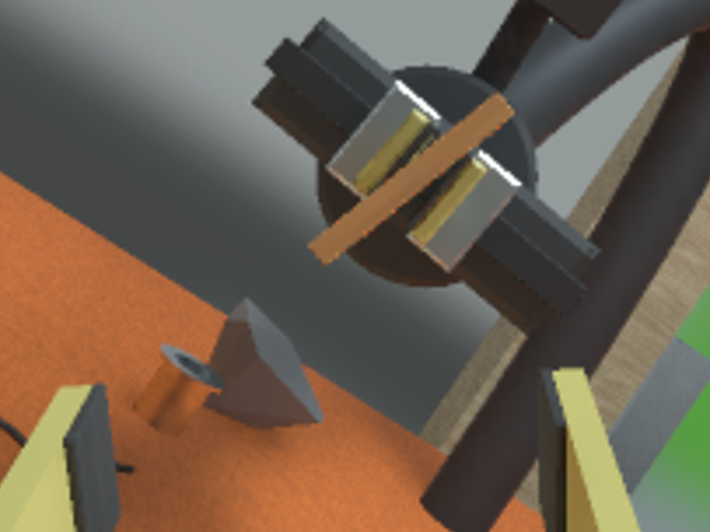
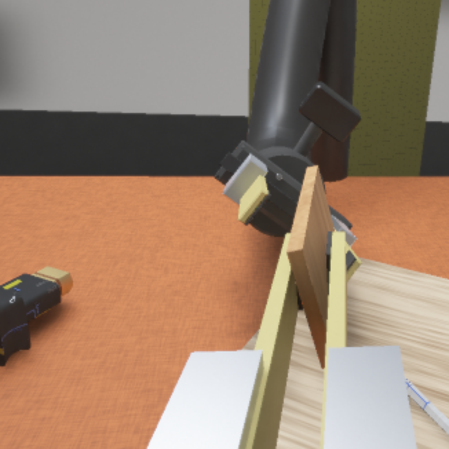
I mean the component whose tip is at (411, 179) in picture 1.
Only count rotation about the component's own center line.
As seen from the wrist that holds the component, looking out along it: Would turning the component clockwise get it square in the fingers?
Yes
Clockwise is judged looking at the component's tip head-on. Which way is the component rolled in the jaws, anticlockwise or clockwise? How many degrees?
Clockwise, 11.1°
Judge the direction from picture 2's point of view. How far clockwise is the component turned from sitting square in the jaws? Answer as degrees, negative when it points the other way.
-11.1
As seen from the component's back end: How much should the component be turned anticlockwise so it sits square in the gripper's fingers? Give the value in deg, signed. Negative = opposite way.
-11.1
